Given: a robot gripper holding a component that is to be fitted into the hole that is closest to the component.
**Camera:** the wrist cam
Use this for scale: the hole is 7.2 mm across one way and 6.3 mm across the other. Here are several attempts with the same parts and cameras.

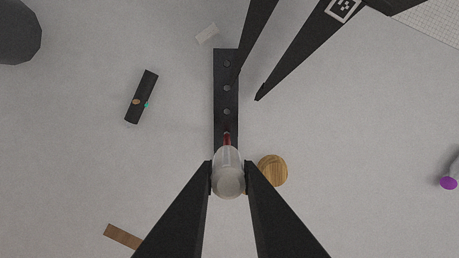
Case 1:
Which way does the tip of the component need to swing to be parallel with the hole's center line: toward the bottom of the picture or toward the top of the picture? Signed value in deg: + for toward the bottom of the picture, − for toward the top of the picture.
0
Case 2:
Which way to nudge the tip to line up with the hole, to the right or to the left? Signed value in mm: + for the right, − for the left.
0.0
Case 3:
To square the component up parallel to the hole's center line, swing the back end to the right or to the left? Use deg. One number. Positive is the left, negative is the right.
0
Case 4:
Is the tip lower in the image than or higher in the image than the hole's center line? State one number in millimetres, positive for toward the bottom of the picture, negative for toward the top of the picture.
0.0

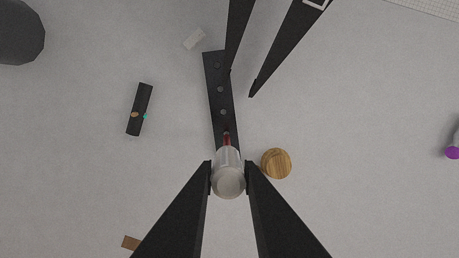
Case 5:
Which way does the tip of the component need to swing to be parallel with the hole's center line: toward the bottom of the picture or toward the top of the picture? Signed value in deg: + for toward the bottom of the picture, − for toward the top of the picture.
0
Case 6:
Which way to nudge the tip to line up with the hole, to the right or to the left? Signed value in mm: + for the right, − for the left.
0.0
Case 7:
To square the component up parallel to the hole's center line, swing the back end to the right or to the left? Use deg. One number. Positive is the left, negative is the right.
0
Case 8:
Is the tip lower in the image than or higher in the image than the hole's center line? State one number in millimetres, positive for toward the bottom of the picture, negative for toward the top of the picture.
0.1
